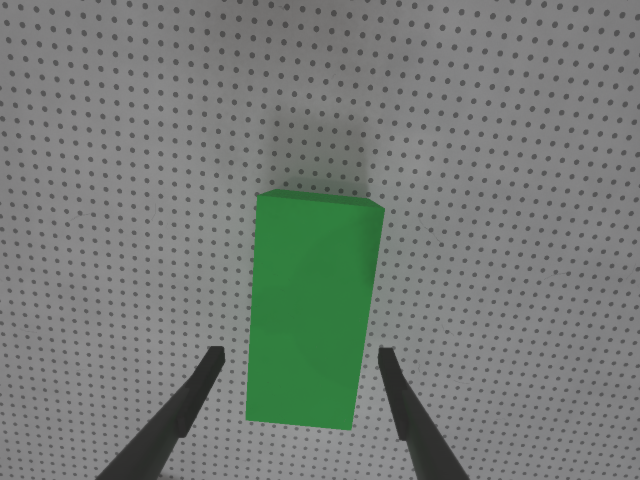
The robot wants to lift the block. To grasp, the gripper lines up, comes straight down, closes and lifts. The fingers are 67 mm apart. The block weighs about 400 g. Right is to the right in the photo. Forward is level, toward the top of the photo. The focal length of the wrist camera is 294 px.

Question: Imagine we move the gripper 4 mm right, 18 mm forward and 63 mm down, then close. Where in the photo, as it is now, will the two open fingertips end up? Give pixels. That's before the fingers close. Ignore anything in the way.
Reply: (261, 268) and (367, 269)

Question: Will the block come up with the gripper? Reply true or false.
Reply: true

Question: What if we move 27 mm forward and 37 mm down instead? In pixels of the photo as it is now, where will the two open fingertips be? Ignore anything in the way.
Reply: (243, 269) and (368, 269)

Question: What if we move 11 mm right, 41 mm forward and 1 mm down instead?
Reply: (246, 264) and (409, 265)

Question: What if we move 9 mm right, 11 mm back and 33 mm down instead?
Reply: (261, 336) and (382, 337)

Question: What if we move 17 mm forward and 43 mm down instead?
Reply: (247, 281) and (365, 281)
